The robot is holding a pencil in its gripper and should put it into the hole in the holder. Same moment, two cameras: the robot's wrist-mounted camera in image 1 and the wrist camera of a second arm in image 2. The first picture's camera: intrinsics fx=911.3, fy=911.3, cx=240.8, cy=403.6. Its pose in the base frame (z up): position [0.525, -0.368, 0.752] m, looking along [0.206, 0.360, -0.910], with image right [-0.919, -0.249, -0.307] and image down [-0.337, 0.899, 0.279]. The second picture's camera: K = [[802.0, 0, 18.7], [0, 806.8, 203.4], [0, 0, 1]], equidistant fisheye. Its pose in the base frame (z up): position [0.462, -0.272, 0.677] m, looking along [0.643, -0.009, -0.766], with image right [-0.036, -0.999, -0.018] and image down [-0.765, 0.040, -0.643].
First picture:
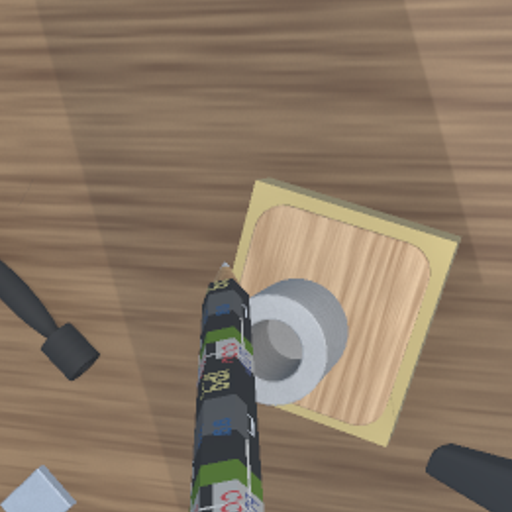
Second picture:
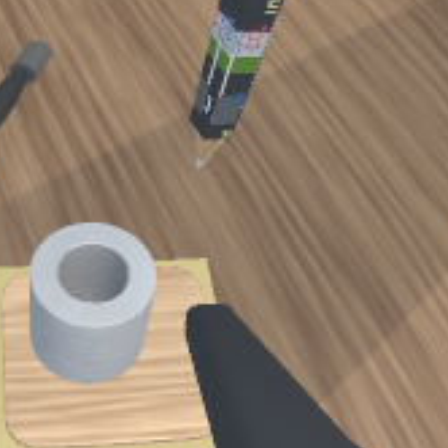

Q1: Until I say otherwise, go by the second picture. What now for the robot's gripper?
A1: Tilt the pencil's rear end 21° further from the camera, pivoting on its leading end. Move the pencil 21.1 mm to the left and 17.9 mm nearer to the camera. Then slide it straight in.
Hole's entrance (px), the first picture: [270, 351]
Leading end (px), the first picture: [225, 264]
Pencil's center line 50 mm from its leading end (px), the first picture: [225, 343]
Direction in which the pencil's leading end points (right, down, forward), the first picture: [-0.02, -0.45, 0.89]
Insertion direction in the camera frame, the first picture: [0.31, -0.28, 0.91]
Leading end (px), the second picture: [199, 165]
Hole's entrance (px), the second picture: [93, 271]
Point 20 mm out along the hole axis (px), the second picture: [98, 220]
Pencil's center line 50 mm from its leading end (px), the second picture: [233, 60]
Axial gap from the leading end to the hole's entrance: 24.4 mm
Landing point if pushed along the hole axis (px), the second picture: [184, 229]
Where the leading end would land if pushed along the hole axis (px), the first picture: [254, 251]
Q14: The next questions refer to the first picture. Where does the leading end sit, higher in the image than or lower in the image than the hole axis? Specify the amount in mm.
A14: Higher, 27.3 mm
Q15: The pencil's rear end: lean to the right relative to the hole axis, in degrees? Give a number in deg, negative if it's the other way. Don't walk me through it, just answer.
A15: +19
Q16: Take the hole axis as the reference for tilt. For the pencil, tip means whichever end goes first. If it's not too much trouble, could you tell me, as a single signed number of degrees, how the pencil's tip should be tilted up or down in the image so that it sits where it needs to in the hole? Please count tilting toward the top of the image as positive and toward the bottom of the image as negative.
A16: -10°
